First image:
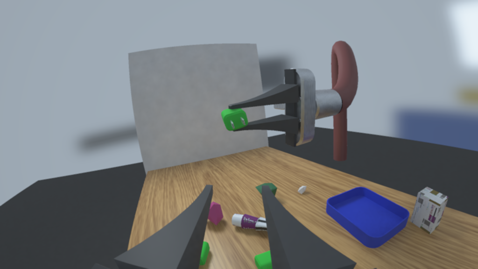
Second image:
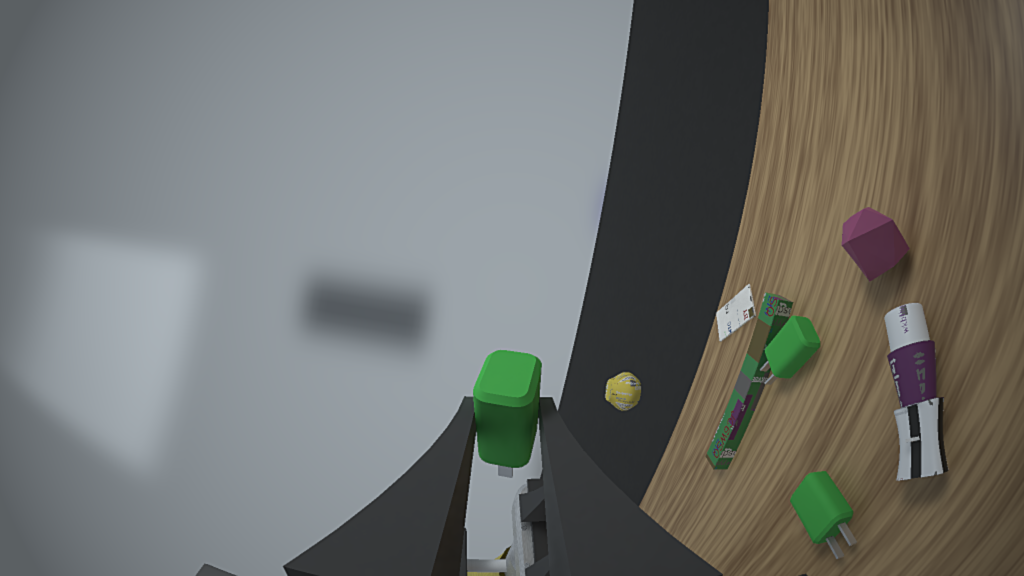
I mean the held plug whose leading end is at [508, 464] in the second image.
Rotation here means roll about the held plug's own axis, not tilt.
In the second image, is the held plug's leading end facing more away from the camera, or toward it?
Away

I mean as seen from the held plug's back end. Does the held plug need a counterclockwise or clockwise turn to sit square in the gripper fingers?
Counterclockwise
